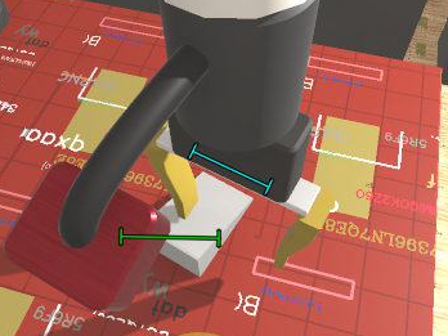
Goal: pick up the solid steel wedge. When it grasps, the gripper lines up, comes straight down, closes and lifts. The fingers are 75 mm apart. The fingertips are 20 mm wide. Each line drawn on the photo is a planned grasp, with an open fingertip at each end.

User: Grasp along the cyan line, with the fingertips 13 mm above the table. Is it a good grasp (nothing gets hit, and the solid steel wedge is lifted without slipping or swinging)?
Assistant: No.
